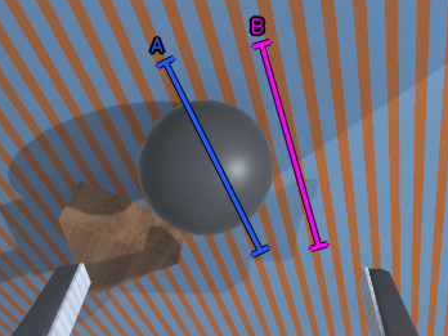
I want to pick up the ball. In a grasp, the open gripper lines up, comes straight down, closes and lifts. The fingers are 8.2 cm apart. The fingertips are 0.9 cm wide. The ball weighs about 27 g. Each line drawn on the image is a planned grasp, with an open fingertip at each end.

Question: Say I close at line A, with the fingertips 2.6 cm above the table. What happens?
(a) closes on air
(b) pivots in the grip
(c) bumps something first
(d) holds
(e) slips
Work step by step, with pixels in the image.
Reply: Open fingertips: [165, 62] and [260, 251]
Way in: clear.
The fingers overlap it by 1.8 cm from their tips.
Width at the pads: 4.2 cm
Once gripped, the pads press on it about 10° from head-on.
Weight: about 27 g
Center of mass: [207, 167], 0.5 cm horizontally from the middle of where it's gripped
The pads can hold that.
Answer: d
